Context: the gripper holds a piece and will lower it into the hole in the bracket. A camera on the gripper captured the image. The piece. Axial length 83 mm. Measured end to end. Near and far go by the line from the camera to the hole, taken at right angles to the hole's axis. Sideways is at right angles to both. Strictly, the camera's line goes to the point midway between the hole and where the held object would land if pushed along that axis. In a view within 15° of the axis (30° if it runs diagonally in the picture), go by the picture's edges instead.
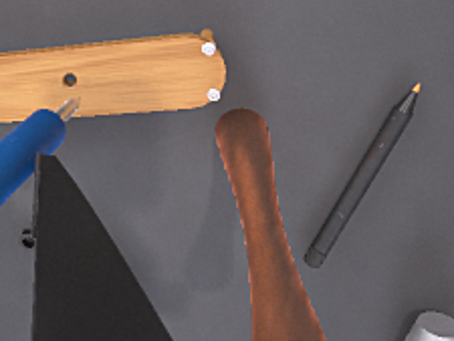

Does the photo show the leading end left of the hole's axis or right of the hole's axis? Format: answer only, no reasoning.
right

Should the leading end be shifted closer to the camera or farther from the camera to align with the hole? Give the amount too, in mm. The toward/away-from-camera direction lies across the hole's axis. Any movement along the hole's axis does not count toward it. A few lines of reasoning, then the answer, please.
Leading end at x=79, y=98, hole at x=69, y=80
Gap along the axis ≈ 28.0 mm
Pushed straight in, it lands at x=90, y=73
Its miss has a component of 14.9 px closer to the camera
Scale that way ≈ 2.2 px/mm
Offset = 14.9 / 2.2 = 6.8 mm
So: farther, 6.8 mm

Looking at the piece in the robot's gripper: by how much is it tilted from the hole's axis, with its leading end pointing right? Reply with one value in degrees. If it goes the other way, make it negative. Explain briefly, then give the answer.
Leading end at x=79, y=98
50 mm back along its center line: x=22, y=151
If it were straight, that would be at x=53, y=158
The difference has a component of 31.7 px left
At about 3.33 px/mm, that's 31.7 / 3.33 = 9.5 mm
Its rear end leans asin(9.5 / 50) = 11° that way, so its leading end points right
So: +11
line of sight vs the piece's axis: 29 degrees
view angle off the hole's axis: 22 degrees
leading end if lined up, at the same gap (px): x=57, y=105
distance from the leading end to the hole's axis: 9.4 mm
